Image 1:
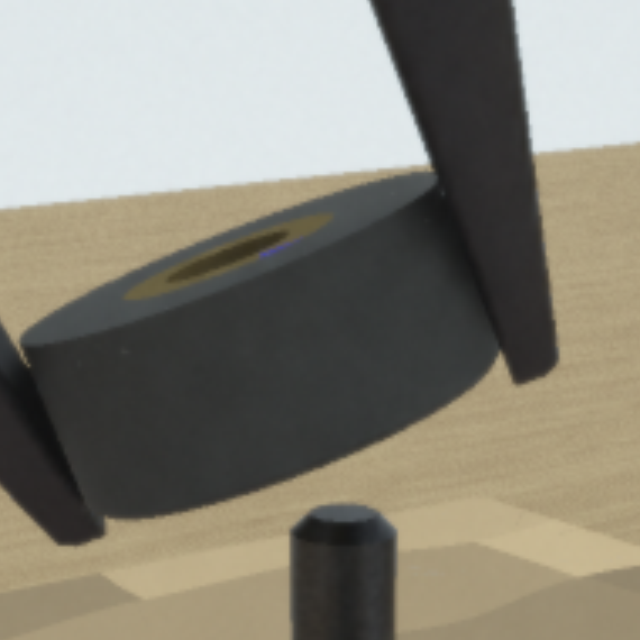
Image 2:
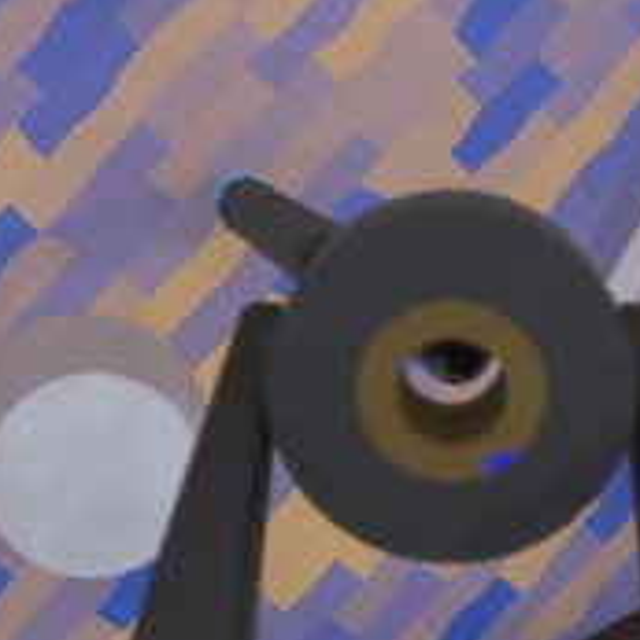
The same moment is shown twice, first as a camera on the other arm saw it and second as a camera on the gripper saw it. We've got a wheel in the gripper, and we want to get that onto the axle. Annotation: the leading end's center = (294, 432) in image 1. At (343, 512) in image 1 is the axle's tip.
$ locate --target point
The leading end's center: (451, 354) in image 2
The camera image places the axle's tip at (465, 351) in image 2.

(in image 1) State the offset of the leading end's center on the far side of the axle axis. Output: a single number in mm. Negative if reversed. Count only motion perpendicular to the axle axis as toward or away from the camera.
1.9
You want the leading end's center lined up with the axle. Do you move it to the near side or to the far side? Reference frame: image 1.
near side
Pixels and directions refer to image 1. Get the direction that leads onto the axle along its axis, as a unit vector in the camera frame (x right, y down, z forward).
[0.00, 0.92, 0.39]
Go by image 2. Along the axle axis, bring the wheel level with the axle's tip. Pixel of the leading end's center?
(431, 340)
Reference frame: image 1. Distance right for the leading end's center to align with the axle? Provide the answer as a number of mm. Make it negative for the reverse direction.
4.3
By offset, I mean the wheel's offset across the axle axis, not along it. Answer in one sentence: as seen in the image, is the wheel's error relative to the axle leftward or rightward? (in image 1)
Its error is leftward.
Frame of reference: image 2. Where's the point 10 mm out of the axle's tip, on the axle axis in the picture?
(498, 373)
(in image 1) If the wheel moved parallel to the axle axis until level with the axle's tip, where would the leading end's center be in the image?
(294, 506)
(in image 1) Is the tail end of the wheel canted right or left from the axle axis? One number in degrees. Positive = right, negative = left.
-21
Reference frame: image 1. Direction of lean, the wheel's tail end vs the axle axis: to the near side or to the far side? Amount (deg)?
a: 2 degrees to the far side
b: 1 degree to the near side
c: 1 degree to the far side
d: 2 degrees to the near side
a
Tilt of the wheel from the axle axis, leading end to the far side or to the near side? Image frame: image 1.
near side
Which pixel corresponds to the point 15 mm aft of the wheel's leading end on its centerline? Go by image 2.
(451, 390)
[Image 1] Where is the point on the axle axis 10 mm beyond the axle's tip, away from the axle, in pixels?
(344, 397)
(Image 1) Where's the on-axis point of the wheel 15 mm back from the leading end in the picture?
(231, 266)
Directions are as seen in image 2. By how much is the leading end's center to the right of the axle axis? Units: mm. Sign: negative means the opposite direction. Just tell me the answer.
-4.3
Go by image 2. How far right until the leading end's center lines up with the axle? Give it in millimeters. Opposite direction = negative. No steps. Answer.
4.3
